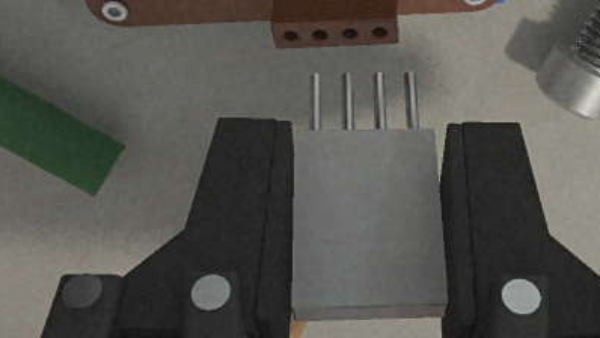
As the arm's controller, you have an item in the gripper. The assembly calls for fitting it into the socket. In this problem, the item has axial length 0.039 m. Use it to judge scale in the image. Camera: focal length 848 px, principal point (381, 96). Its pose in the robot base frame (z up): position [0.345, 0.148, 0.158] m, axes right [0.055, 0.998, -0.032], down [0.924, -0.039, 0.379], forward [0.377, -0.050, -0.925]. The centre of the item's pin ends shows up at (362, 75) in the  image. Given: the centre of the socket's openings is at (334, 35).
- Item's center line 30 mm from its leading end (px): (368, 252)
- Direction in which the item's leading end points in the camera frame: [-0.04, -0.86, 0.51]
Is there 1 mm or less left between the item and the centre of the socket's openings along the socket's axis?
No
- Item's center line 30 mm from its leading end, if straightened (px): (359, 235)
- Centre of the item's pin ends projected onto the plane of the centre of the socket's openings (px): (363, 33)
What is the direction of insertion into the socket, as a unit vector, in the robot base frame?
[-0.45, 0.00, -0.89]
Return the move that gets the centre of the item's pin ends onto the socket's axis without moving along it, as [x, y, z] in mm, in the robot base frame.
[0.1, -5.0, 0.0]
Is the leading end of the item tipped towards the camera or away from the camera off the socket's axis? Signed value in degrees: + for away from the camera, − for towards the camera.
-10
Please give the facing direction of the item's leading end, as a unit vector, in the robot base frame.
[-0.60, -0.03, -0.80]
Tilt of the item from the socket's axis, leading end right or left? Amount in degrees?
Left, 3°
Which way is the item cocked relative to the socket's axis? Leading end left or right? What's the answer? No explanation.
Left
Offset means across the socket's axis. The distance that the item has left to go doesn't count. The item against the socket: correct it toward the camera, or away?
away
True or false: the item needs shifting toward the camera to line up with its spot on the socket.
False
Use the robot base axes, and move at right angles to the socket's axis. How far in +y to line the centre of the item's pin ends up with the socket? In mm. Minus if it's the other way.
-5
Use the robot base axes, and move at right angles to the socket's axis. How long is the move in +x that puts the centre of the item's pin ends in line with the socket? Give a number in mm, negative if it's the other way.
0
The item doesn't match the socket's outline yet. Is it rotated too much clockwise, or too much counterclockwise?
It's rotated too much clockwise.
